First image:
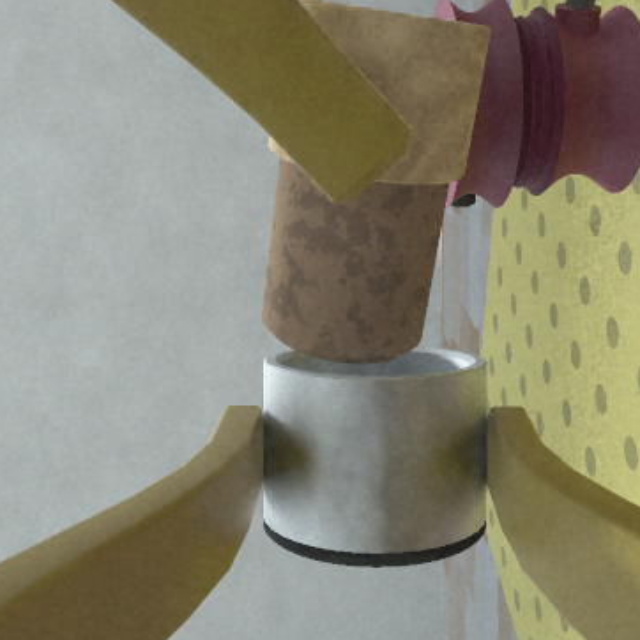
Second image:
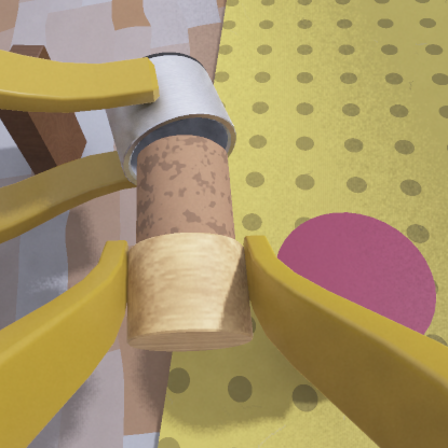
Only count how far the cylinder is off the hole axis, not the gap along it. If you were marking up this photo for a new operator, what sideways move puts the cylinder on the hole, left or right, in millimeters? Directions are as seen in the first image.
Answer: Right, 6.3 mm
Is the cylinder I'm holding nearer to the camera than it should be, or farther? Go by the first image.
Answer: It's nearer than it should be.
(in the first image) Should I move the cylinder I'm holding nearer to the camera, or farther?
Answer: I should move it farther.
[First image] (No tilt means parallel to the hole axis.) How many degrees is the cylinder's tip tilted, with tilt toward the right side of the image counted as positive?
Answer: -8°
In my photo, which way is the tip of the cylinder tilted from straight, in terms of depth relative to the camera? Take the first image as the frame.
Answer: Away from the camera
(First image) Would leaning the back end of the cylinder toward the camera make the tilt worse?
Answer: Yes
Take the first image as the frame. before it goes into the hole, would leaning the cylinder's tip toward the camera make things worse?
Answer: no
